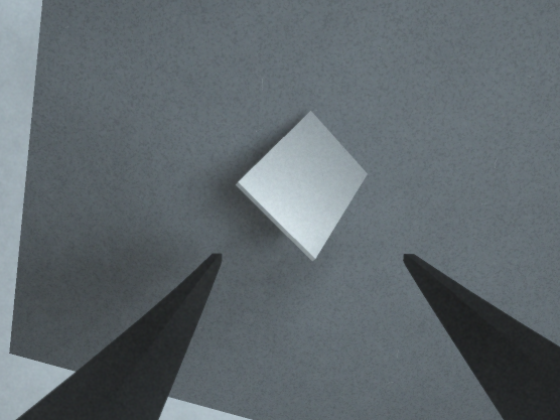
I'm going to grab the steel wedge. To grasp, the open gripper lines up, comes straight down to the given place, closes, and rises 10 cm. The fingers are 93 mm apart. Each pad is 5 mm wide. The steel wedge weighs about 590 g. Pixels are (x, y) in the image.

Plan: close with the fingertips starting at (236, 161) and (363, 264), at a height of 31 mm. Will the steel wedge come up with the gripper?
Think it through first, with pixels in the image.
Way in: clear.
The fingers overlap it by 17 mm from their tips.
Width at the pads: 54 mm
Once gripped, the pads press on it head-on.
Weight: about 590 g
Center of mass: (300, 184), 11 mm horizontally from the middle of where it's gripped
The pads can hold that.
Answer: Yes
